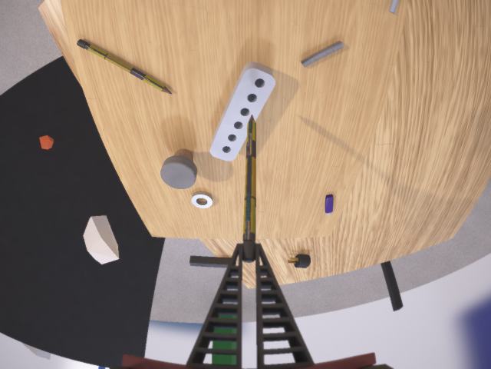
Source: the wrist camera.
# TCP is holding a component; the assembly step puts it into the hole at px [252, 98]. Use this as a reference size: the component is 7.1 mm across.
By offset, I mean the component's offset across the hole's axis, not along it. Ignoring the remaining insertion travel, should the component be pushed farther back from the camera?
No.
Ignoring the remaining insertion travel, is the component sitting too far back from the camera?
Yes.
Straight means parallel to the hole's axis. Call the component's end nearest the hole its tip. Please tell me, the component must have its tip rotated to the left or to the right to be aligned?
To the left.
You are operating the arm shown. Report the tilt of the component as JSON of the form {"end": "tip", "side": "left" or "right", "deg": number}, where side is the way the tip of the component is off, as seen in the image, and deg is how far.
{"end": "tip", "side": "right", "deg": 3}
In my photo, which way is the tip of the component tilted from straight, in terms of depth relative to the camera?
Toward the camera
